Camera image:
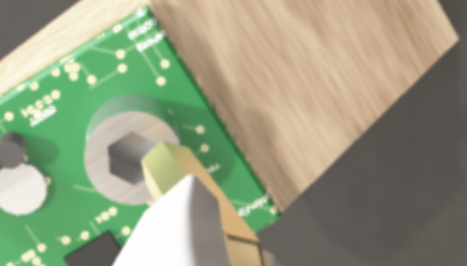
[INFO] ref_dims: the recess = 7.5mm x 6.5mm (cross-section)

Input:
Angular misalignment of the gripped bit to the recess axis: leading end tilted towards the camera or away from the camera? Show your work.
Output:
Leading end at [167, 165]
30 mm back along its center line: [217, 243]
If it were straight, that would be at [177, 257]
The difference has a component of 10.3 px towards the camera
At about 9.46 px/mm, that's 10.3 / 9.46 = 1.1 mm
Its rear end leans asin(1.1 / 30) = 2° that way, so its leading end points away from the camera
Final answer: Away

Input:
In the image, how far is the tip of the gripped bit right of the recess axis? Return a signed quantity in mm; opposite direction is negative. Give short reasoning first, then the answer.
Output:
Leading end at [167, 165], recess at [133, 158]
Gap along the axis ≈ 11.3 mm
Pushed straight in, it lands at [164, 140]
Its miss has a component of 32.3 px right
Scale that way ≈ 7.66 px/mm
Offset = 32.3 / 7.66 = 4.2 mm
Final answer: 4.2

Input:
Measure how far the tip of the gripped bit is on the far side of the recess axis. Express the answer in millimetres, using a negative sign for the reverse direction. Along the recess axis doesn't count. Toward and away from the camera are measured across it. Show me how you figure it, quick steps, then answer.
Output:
Leading end at [167, 165], recess at [133, 158]
Gap along the axis ≈ 11.3 mm
Pushed straight in, it lands at [164, 140]
Its miss has a component of 16.6 px towards the camera
Scale that way ≈ 7.33 px/mm
Offset = 16.6 / 7.33 = 2.3 mm
Final answer: -2.3

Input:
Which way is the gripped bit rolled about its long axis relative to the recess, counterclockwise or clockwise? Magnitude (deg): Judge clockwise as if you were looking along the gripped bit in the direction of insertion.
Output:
11° counterclockwise

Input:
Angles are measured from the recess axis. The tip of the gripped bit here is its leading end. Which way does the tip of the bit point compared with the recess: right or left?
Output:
Left
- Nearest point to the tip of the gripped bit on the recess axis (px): [133, 185]
